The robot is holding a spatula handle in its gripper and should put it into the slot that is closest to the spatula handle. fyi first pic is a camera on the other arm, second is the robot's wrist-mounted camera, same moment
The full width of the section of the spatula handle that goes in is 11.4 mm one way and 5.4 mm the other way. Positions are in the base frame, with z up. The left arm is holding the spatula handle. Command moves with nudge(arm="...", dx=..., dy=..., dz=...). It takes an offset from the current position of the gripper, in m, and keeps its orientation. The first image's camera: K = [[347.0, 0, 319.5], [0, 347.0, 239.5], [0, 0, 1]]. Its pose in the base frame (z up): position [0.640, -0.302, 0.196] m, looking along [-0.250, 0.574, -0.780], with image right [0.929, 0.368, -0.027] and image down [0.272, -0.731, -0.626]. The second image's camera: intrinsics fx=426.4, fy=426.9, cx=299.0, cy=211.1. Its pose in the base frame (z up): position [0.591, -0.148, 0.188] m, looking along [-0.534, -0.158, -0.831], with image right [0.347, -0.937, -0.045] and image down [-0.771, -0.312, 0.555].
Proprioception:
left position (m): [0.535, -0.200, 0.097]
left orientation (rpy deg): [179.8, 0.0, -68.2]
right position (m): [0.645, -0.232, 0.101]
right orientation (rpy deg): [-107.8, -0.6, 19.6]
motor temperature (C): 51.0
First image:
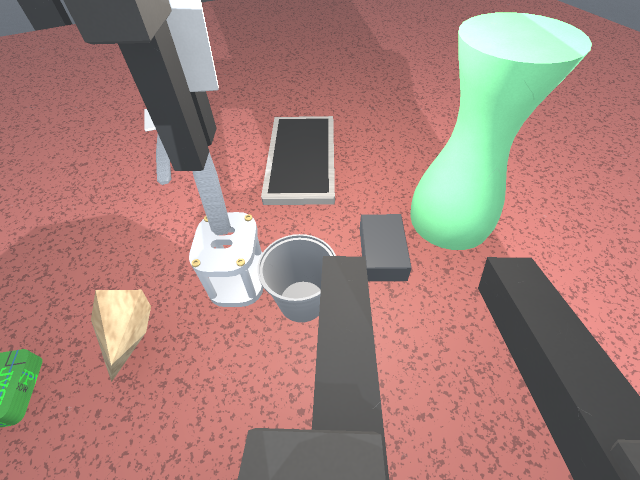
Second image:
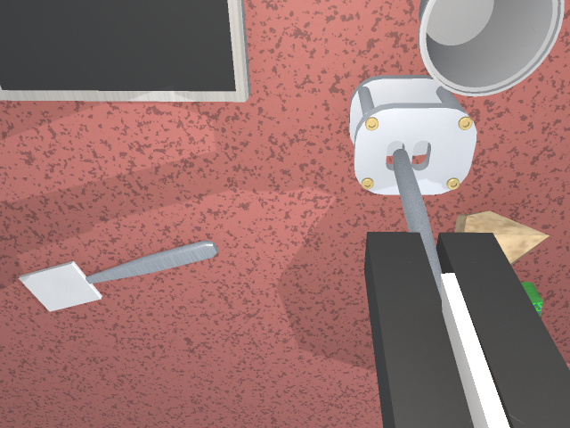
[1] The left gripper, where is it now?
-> [0.535, -0.200, 0.097]
